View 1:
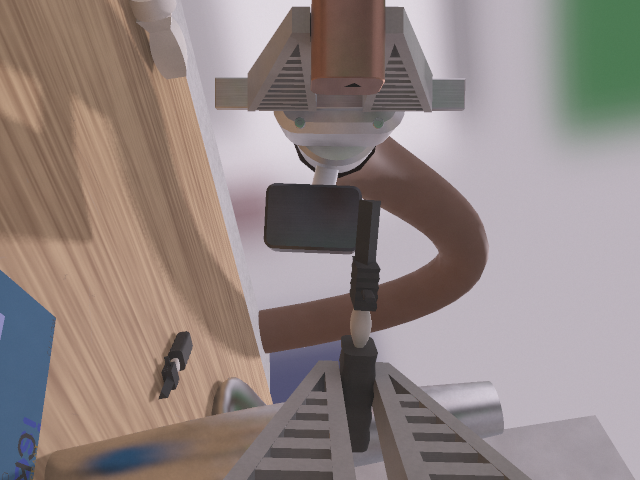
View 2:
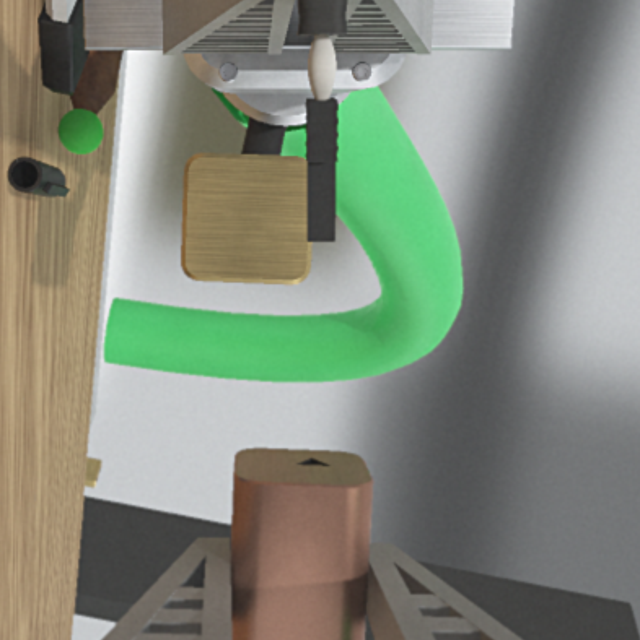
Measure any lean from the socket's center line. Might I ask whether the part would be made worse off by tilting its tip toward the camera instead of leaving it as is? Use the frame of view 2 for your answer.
No
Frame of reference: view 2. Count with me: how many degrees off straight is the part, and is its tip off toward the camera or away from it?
10 degrees, away from the camera.
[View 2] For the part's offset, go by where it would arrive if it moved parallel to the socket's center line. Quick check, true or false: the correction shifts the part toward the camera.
True
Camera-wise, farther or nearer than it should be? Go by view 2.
Farther
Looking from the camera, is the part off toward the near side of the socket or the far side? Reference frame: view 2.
Far side
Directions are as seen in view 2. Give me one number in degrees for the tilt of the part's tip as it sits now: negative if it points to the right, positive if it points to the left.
-2°
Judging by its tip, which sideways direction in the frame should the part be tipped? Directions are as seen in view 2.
Left
